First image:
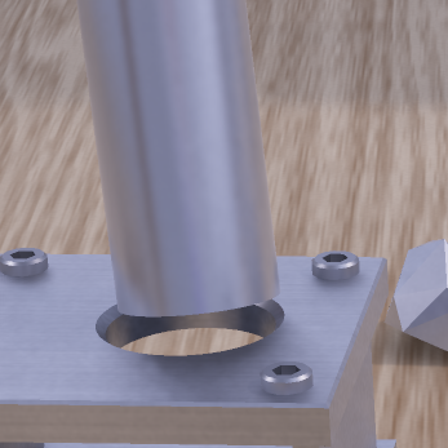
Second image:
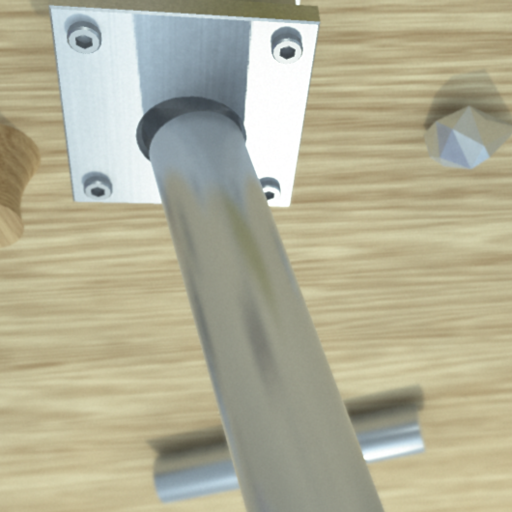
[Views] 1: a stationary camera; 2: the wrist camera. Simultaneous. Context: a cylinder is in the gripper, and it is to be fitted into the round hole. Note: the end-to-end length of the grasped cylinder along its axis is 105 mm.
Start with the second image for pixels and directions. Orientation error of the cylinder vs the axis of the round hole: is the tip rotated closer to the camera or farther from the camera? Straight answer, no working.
farther

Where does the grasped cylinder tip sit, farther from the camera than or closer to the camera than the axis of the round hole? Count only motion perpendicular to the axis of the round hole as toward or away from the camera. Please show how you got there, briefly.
The second image: tip at (197, 149), round hole at (192, 138)
The first image: tip at (199, 300), round hole at (190, 320)
Let g be the gap along the axis, d the offset away from the second image's camera, and s the offset to the right in the second image
s ≈ 0.9 mm
In the second image it looks 2.2 mm out along the axis: 0.7 g + 0.72 d = 2.2
In the first image it looks 2.2 mm out along the axis: 0.93 g - 0.07 d + 0.36 s = 2.2
Solving: g = 2.1 mm, d = 1.0 mm
=> farther

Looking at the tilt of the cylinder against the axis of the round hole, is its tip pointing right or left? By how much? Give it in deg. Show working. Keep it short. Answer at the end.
Tip at (197, 149)
50 mm back along its center line: (260, 343)
If it were straight, that would be at (202, 363)
The difference has a component of 57.3 px right
At about 6.04 px/mm, that's 57.3 / 6.04 = 9.5 mm
Its tail end leans asin(9.5 / 50) = 11° that way, so its tip points left
=> left, 11°
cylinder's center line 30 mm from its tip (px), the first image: (167, 43)
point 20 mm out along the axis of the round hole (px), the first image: (176, 157)
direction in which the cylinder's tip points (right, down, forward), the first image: [0.08, 0.97, 0.24]
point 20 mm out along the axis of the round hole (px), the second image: (193, 213)
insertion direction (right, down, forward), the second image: [-0.12, -0.81, 0.58]
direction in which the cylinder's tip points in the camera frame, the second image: [-0.31, -0.74, 0.60]
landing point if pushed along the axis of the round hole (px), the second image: (196, 142)
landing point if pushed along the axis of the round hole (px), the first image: (200, 317)

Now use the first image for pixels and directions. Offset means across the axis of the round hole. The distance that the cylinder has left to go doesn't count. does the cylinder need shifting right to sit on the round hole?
no

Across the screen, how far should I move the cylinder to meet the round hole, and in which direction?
1.2 mm to the left

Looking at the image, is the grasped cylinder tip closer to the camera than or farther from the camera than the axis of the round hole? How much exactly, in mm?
farther, 0.7 mm

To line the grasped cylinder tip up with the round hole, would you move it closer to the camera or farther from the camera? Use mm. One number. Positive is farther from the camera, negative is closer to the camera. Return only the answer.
-0.7
